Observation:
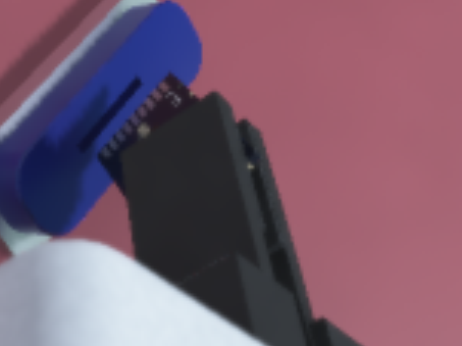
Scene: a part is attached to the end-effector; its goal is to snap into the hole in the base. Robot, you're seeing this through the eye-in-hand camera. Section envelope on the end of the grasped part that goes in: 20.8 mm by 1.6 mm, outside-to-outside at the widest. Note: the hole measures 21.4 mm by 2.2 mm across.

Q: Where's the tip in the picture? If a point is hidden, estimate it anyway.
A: [135, 115]

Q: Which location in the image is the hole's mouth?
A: [110, 113]

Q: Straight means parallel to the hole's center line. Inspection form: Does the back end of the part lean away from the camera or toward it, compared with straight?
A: The back end leans 25° toward the camera.

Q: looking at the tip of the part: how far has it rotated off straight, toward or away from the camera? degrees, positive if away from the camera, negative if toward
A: +25°

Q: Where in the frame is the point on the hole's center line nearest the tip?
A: [139, 112]

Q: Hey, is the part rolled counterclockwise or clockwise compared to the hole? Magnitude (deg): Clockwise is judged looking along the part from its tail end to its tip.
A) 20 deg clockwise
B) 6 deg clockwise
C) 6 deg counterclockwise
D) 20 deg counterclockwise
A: D

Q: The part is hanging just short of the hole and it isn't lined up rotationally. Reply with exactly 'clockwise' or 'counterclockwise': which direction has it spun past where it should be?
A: counterclockwise

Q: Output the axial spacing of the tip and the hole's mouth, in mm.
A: 7.5

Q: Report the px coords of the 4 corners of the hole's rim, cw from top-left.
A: [137, 75], [142, 84], [82, 154], [76, 145]

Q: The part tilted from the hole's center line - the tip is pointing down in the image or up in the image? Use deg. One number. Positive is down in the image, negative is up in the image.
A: -24

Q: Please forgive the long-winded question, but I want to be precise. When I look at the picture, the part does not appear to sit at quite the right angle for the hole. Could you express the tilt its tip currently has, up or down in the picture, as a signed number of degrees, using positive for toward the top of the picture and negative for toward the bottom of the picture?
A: +24°

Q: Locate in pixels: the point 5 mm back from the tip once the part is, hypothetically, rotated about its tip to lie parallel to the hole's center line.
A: [155, 114]

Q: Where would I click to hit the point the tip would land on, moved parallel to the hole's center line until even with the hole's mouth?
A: [107, 117]

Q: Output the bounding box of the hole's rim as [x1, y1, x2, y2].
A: [76, 75, 142, 154]
